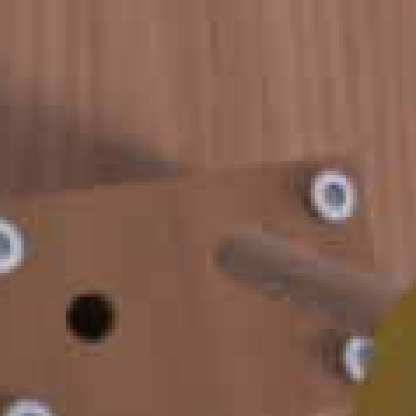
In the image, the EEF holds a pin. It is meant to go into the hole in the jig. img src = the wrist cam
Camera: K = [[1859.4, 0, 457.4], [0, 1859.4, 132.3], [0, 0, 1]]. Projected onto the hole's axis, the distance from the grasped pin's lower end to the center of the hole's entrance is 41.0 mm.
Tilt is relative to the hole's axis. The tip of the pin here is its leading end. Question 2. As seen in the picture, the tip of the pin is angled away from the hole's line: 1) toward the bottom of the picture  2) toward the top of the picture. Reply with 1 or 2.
2
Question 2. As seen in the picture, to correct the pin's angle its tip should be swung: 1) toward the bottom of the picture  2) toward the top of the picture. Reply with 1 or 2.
1
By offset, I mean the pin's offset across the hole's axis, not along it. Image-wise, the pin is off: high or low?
High
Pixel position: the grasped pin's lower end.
(239, 252)
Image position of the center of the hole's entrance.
(90, 316)
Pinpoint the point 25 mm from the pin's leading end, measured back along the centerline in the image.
(364, 307)
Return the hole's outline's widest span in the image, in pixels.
48 px
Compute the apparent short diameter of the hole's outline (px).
46 px
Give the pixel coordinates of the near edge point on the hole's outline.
(68, 324)
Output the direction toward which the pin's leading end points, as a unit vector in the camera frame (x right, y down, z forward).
[-0.55, -0.15, 0.82]
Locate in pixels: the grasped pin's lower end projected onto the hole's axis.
(235, 266)
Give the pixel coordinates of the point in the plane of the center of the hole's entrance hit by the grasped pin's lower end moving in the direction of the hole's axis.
(95, 305)
